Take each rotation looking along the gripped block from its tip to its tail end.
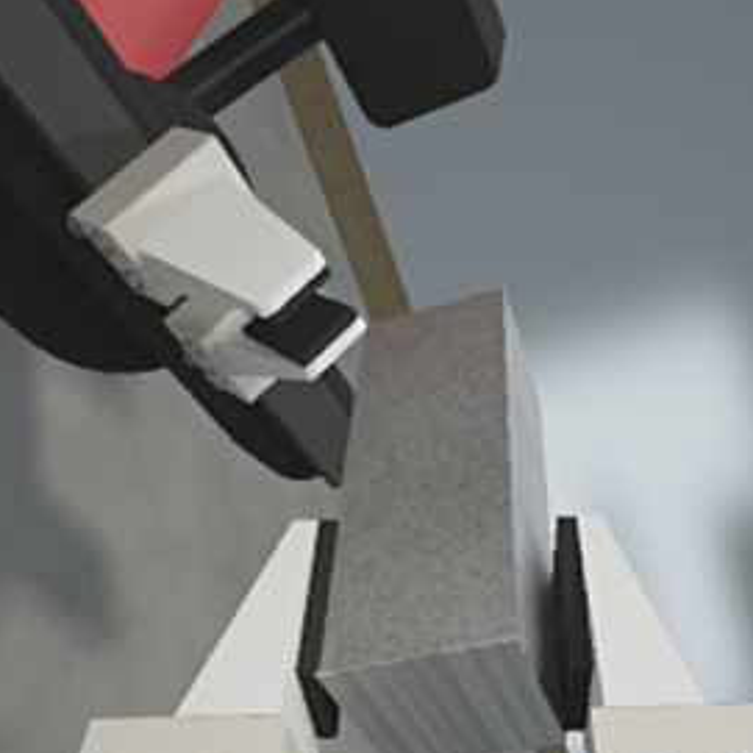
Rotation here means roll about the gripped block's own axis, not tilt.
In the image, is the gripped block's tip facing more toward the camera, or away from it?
Away
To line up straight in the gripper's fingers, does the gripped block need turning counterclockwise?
Yes
